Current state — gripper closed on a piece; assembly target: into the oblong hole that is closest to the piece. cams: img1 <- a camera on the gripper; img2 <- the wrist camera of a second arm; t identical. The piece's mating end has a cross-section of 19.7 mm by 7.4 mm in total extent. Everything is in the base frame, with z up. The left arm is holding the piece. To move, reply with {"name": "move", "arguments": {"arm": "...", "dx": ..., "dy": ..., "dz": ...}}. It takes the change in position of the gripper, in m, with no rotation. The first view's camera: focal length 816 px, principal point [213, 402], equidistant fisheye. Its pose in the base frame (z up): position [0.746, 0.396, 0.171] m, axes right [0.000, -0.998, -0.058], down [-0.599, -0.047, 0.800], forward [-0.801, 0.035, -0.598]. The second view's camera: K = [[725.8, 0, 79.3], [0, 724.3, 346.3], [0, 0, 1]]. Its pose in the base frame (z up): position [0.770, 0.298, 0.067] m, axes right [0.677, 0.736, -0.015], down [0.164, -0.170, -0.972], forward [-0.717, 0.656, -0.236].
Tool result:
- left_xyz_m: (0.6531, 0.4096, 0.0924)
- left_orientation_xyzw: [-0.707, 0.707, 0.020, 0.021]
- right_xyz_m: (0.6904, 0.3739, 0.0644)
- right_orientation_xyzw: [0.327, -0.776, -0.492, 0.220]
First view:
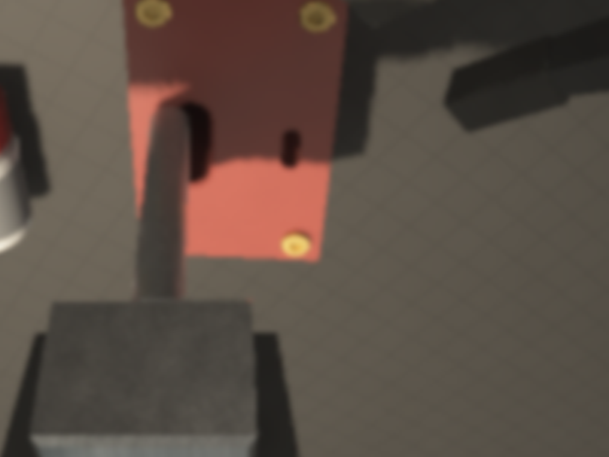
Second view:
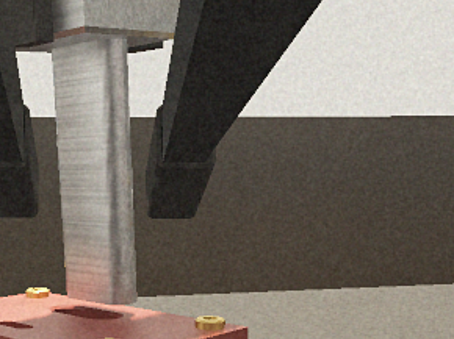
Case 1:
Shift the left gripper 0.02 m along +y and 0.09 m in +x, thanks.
{"name": "move", "arguments": {"arm": "left", "dx": 0.0900, "dy": 0.0200, "dz": 0.0000}}

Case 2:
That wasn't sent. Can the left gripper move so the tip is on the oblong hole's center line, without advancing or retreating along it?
{"name": "move", "arguments": {"arm": "left", "dx": -0.0013, "dy": -0.0040, "dz": 0.0000}}

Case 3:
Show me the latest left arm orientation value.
[-0.707, 0.707, 0.020, 0.021]
